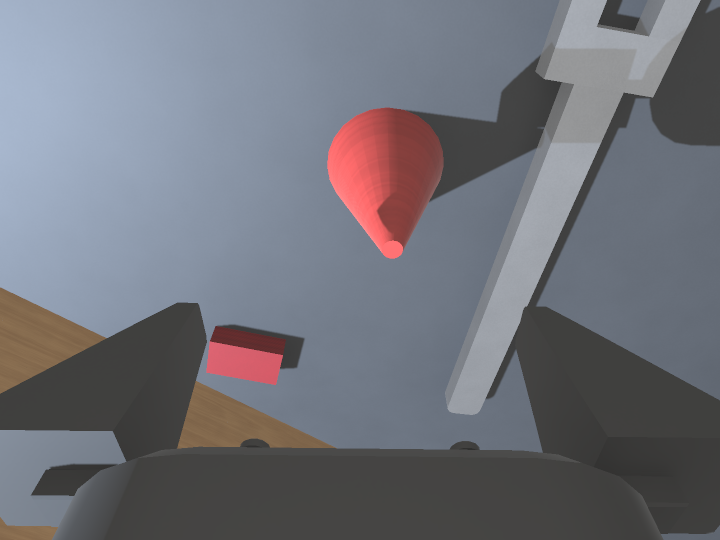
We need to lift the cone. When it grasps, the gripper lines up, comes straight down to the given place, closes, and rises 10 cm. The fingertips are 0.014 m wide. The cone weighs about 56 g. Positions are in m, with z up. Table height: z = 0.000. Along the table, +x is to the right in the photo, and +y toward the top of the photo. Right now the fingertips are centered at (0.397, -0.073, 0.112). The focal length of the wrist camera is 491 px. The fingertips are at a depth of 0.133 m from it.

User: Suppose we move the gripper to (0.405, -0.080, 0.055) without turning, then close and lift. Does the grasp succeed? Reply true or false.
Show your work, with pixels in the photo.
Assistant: Open fingertips: (270, 235) and (498, 237)
Their height above the table: 0.055 m
Way in: clear.
The fingers overlap it by 0.017 m from their tips.
Width at the pads: 0.017 m
Once gripped, the pads press on it about 20° from head-on.
Weight: about 56 g
Center of mass: (386, 185), 0.003 m horizontally from the middle of where it's gripped
The pads can hold that.
Answer: true
